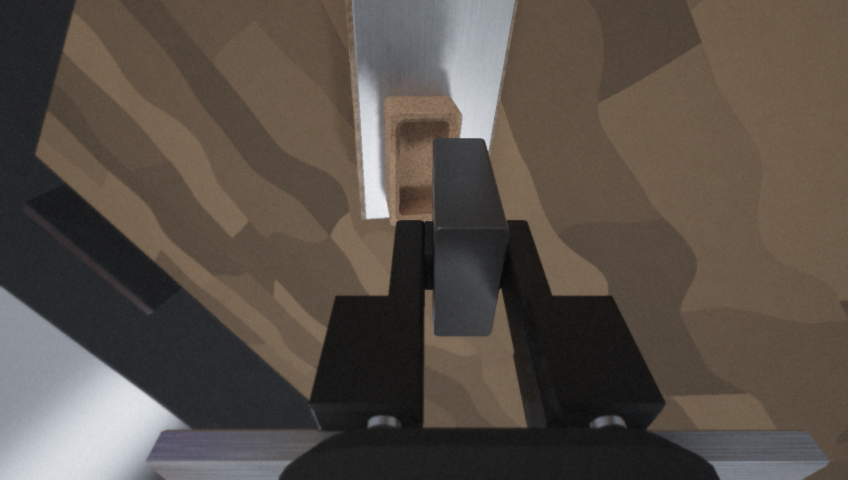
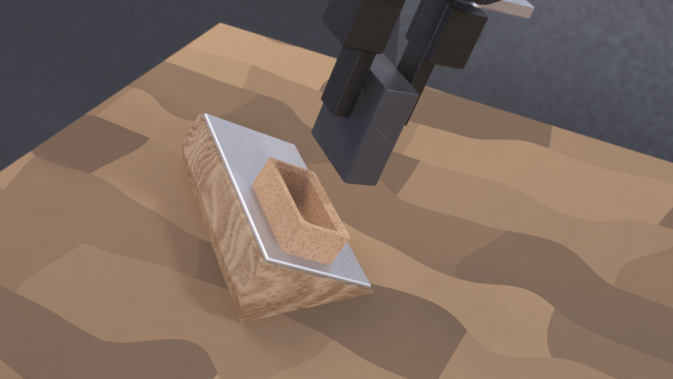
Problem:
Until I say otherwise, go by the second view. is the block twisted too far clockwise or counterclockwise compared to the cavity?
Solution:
counterclockwise
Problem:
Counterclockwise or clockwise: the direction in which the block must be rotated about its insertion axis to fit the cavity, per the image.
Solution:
clockwise
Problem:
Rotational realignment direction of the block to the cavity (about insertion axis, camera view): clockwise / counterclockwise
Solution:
clockwise
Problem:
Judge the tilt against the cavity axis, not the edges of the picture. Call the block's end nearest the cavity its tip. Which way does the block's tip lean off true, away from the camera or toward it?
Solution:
Away
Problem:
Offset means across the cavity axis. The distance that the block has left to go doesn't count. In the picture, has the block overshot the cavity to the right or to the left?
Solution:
It has overshot to the right.
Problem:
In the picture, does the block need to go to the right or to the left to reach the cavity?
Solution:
It needs to go to the left.
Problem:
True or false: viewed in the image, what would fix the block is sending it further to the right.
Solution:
False
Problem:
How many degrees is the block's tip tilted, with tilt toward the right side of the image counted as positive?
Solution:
9°
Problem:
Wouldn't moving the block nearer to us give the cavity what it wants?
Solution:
Yes
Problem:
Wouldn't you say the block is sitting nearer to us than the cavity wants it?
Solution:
No
